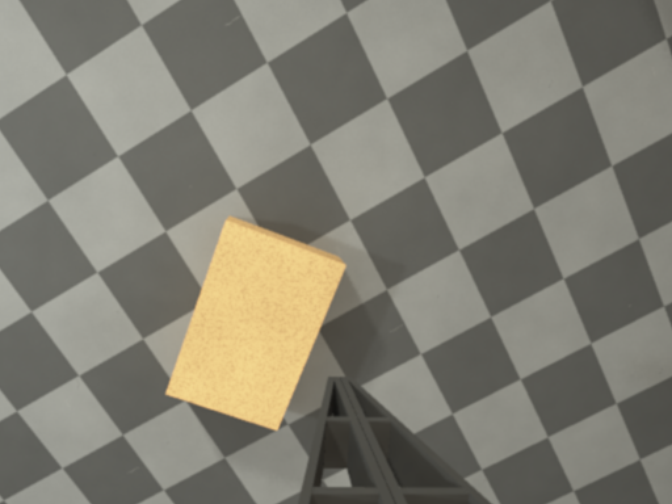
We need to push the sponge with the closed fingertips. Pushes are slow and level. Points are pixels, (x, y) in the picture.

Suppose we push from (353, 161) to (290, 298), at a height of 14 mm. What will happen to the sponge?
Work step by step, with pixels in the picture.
In the picture, it goes mostly down.
The center of mass is at (253, 323).
The push's line passes right of the center of mass.
Pushing down, right of the center of mass, turns it clockwise.
Answer: It slides, and turns clockwise by about 5° (seen from above).
